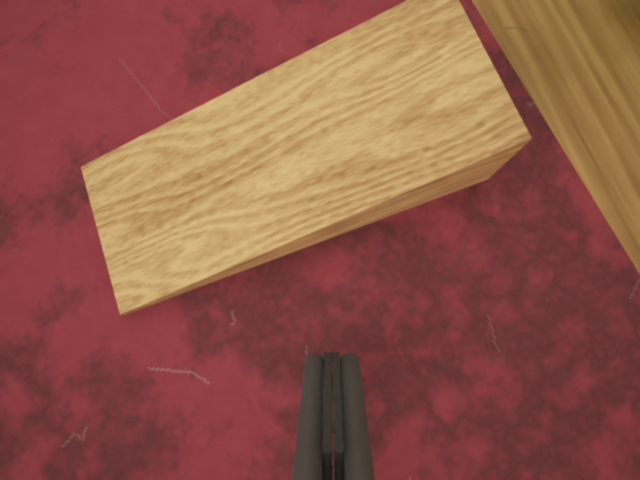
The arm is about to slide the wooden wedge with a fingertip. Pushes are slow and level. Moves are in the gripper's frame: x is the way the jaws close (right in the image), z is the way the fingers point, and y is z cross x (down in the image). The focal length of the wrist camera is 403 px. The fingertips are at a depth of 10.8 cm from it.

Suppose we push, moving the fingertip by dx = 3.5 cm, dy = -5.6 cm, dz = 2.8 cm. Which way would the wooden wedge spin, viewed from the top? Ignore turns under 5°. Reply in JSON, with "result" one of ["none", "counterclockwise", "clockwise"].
{"result": "counterclockwise"}

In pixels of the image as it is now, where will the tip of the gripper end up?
(446, 150)

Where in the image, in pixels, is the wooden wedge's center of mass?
(330, 144)
